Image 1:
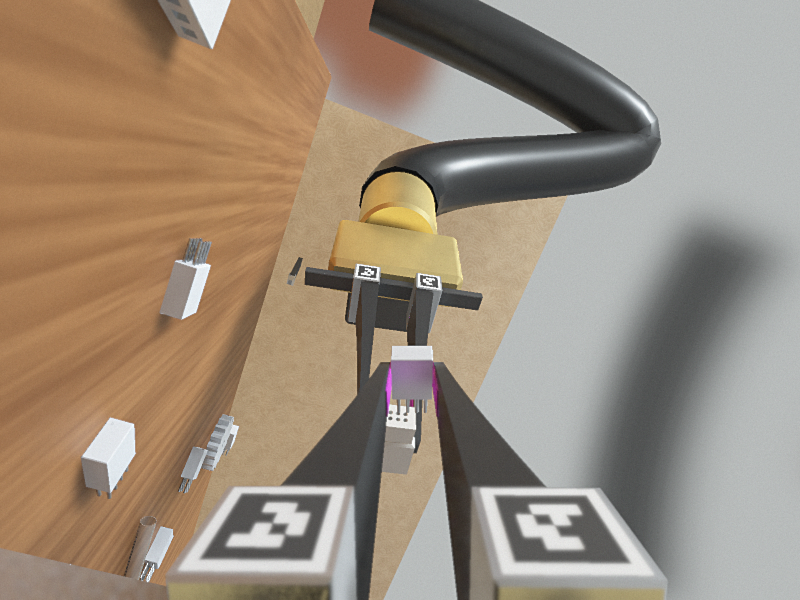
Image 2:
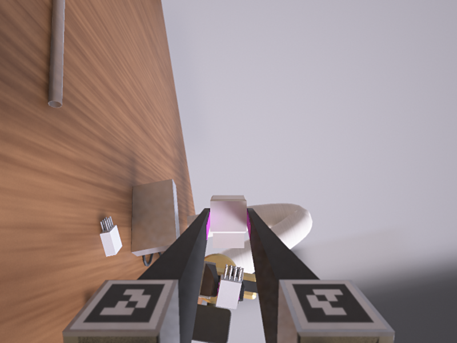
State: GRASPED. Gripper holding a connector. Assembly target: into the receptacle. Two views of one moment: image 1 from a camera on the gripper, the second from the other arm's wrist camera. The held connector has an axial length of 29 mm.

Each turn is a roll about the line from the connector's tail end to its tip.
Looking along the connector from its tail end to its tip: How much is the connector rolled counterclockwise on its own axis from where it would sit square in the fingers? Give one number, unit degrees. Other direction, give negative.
0

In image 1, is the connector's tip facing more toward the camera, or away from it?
Away
